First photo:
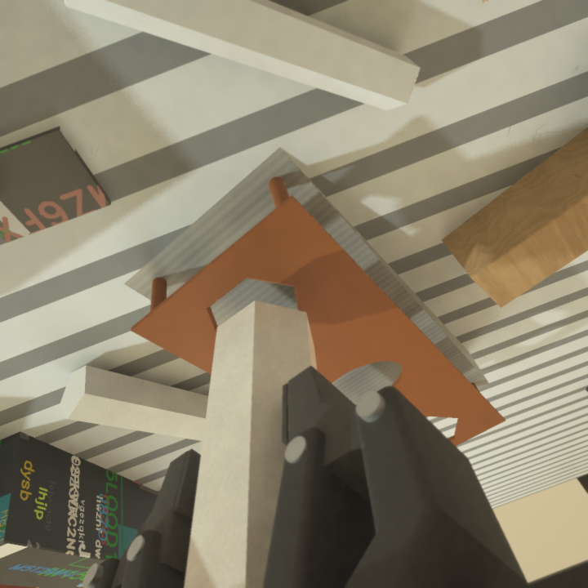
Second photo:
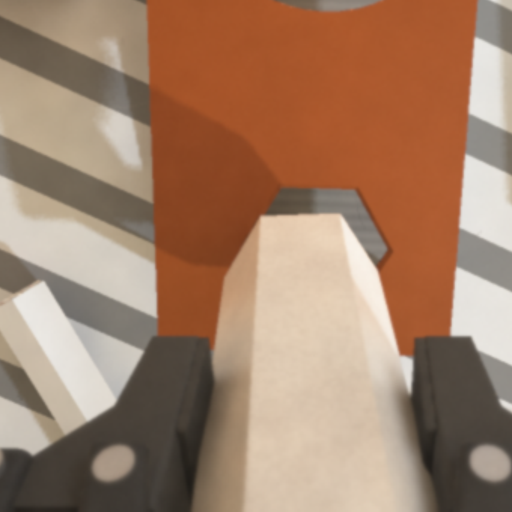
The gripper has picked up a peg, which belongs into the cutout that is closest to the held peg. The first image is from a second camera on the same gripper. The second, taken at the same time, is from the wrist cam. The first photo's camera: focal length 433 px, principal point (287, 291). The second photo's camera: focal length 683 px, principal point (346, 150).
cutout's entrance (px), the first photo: (257, 315)
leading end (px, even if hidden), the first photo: (267, 335)
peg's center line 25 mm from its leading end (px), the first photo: (267, 405)
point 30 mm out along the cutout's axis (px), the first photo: (271, 392)
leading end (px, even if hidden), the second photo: (301, 271)
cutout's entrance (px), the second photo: (316, 249)
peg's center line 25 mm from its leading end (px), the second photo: (306, 350)
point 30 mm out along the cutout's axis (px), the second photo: (309, 315)
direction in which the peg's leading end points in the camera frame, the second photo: [-0.09, -0.35, 0.93]
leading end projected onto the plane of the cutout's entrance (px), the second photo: (304, 250)
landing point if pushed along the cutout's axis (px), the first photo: (262, 310)
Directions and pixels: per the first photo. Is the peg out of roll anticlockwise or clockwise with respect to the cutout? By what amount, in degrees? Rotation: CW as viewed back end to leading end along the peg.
2° anticlockwise
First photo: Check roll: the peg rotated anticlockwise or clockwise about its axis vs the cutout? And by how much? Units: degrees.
2° anticlockwise
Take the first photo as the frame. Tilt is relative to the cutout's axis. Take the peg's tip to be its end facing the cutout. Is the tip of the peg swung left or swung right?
It's swung right.
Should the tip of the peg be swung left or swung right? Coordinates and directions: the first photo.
It should be swung left.
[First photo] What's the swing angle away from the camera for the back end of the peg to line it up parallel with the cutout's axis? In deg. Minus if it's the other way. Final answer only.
3
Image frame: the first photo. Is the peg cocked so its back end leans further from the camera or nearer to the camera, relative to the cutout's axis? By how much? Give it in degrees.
3° nearer
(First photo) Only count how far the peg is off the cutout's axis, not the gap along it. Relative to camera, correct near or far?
Far
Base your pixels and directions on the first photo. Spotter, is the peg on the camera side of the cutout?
Yes
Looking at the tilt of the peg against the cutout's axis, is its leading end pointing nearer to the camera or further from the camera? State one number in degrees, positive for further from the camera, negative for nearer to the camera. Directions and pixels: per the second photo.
-6
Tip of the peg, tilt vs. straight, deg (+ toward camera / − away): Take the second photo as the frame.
6°
